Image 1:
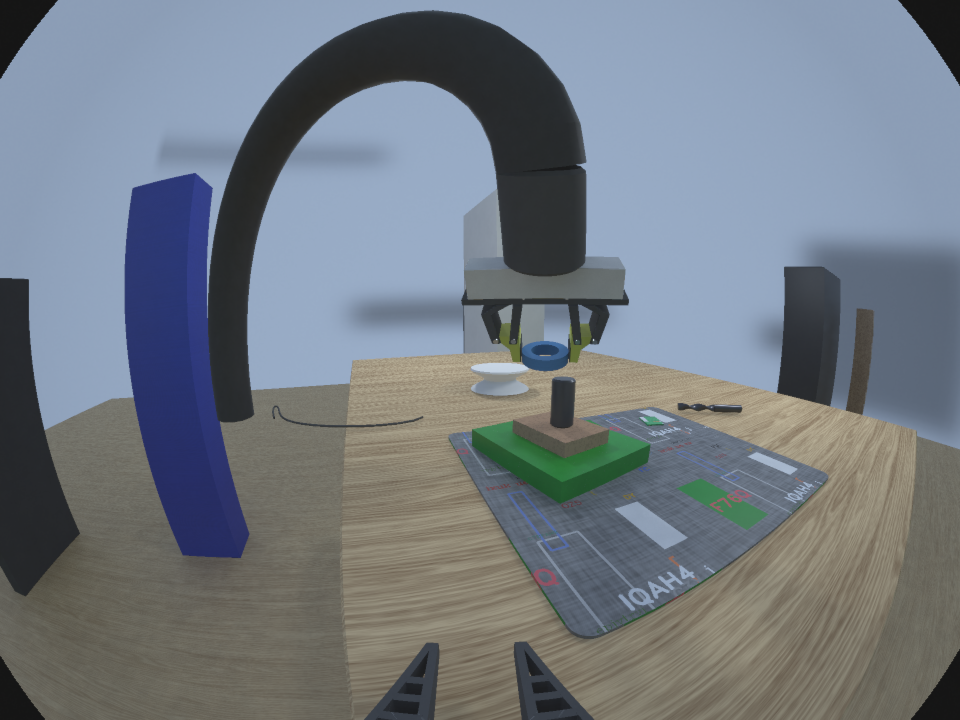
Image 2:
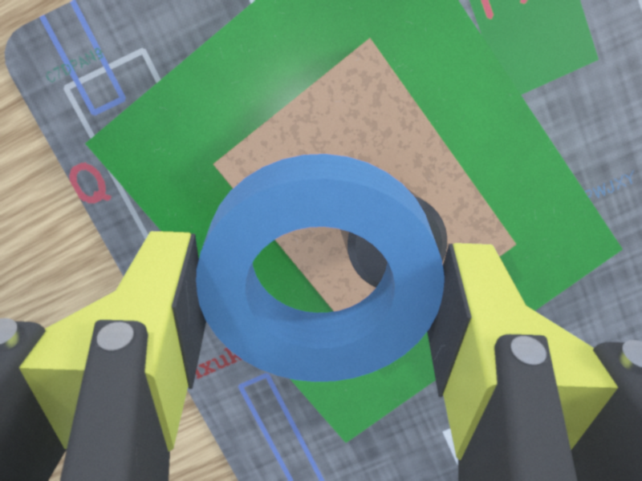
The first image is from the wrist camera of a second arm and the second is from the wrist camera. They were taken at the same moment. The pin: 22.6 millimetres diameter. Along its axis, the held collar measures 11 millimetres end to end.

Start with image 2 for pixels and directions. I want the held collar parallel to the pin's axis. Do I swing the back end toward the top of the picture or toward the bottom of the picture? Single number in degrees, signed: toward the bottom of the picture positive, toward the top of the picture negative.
-17

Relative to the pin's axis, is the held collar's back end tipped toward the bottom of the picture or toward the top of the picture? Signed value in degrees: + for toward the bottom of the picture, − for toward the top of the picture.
17
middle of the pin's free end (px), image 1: (563, 378)
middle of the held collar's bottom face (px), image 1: (545, 360)
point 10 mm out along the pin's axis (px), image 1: (564, 367)
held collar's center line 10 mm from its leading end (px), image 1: (545, 350)
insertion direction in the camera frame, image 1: [0.01, 0.99, 0.17]
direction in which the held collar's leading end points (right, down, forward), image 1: [0.07, 0.89, 0.45]
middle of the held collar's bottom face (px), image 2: (319, 259)
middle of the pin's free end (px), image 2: (398, 245)
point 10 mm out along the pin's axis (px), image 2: (407, 257)
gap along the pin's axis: 16 mm
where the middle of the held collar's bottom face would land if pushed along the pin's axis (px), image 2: (317, 239)
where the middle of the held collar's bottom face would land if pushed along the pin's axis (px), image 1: (544, 377)

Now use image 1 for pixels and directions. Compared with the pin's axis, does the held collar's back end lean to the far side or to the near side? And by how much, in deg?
near side, 17°
